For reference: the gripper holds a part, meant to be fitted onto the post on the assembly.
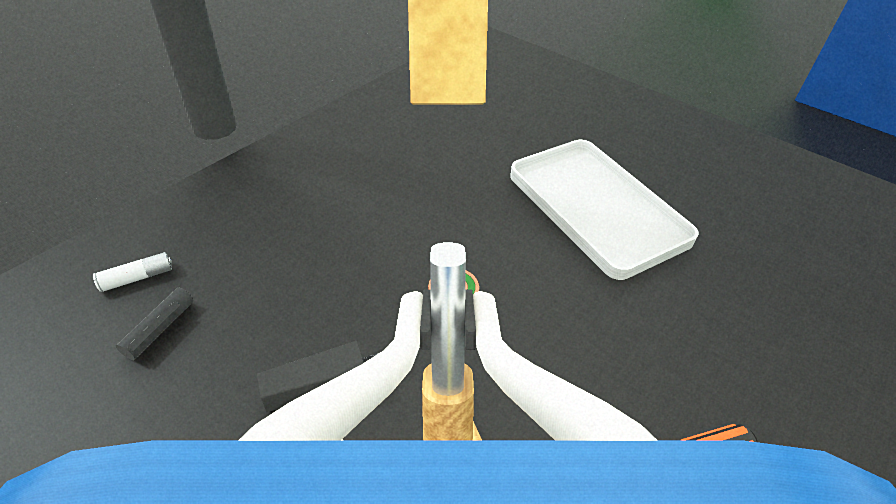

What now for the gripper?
It's lined up and straight, so guide it straight on.
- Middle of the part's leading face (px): (447, 97)
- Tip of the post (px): (447, 254)
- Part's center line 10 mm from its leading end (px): (447, 32)
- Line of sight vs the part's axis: 81.8°
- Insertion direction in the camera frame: [0.00, 0.92, 0.40]
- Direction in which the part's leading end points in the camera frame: [0.00, 0.92, 0.40]
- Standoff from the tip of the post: 28.2 mm
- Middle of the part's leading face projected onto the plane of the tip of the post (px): (447, 254)
